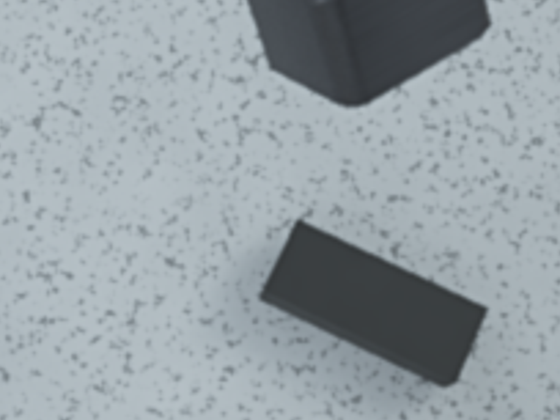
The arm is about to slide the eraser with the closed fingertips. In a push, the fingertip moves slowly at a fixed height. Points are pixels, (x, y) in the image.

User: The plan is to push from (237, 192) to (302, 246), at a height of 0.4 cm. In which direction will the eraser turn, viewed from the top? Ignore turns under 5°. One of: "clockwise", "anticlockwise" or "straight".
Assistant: straight
